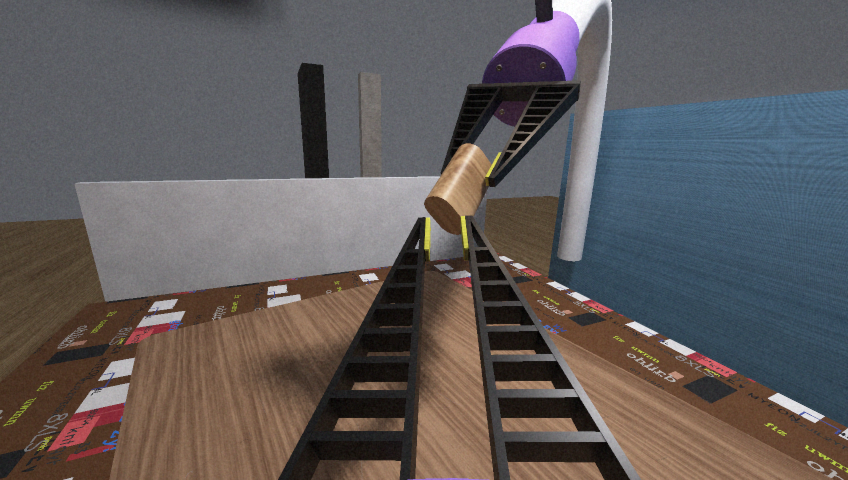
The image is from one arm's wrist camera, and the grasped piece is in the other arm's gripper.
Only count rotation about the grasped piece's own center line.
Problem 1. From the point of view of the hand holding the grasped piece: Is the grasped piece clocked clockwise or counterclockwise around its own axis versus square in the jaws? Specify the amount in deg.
28° clockwise
